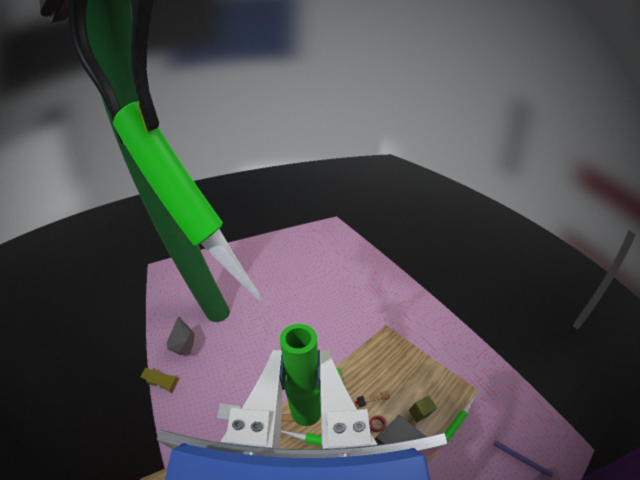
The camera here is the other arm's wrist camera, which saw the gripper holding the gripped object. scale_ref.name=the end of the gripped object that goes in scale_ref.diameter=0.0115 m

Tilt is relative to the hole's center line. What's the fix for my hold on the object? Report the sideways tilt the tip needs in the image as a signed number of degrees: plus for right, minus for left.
-27.6°

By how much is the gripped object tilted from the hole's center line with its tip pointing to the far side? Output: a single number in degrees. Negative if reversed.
-14.6

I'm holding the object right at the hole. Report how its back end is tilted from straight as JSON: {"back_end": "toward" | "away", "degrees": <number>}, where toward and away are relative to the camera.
{"back_end": "away", "degrees": 14.6}

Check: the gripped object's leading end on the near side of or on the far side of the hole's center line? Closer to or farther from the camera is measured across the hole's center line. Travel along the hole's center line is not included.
Far side

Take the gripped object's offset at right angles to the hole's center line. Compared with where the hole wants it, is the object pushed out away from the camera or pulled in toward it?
Pushed out

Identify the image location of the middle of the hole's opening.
(298, 338)

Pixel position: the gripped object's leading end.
(260, 299)

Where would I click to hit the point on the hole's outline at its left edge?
(285, 340)

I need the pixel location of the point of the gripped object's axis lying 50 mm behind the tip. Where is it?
(200, 223)

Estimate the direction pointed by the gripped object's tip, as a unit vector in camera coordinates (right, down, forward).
[0.51, 0.78, 0.37]

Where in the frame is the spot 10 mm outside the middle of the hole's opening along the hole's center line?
(297, 324)

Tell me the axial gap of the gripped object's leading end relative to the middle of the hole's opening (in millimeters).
1 mm

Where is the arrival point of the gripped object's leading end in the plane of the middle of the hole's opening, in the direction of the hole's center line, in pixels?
(260, 300)
